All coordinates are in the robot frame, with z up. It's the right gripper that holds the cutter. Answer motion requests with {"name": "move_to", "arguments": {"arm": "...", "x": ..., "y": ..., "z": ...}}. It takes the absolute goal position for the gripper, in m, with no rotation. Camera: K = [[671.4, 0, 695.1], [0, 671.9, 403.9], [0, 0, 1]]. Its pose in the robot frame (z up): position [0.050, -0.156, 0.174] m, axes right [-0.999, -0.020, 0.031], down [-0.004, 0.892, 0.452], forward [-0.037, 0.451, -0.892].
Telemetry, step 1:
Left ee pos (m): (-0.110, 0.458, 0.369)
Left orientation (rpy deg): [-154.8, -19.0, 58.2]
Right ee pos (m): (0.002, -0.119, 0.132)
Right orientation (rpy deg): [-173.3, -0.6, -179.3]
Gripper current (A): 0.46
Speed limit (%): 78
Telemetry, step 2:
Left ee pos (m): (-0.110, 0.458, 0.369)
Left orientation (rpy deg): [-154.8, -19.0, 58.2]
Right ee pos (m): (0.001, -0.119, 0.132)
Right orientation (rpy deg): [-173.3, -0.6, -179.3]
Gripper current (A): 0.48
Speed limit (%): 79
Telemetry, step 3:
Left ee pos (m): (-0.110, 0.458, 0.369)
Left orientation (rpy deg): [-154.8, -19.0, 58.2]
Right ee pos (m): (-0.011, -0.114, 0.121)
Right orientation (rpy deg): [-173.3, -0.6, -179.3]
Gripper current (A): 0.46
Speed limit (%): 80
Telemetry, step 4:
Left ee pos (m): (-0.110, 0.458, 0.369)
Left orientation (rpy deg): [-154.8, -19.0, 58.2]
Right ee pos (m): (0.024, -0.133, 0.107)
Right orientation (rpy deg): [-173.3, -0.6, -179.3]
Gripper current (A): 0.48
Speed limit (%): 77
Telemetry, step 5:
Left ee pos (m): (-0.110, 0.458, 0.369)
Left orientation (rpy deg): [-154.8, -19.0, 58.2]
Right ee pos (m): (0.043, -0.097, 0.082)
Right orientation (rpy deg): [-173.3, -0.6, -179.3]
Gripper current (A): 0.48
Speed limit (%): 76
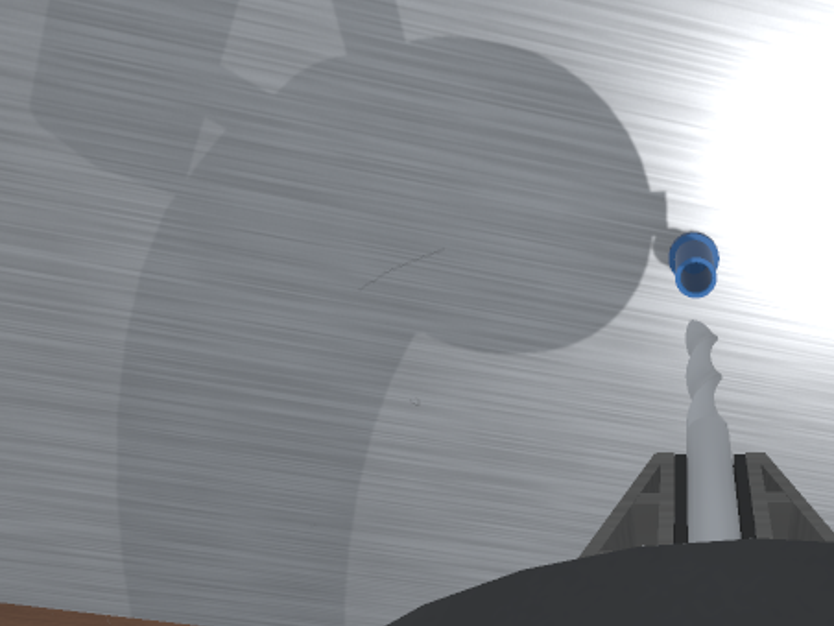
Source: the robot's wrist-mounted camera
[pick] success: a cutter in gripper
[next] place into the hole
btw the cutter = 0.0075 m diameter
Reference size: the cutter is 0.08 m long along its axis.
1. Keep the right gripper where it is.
{"name": "move_to", "arguments": {"arm": "right", "x": 0.043, "y": -0.097, "z": 0.082}}
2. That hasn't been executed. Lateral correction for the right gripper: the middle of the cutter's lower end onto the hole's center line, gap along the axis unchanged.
{"name": "move_to", "arguments": {"arm": "right", "x": 0.043, "y": -0.097, "z": 0.082}}
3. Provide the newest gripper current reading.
0.48 A
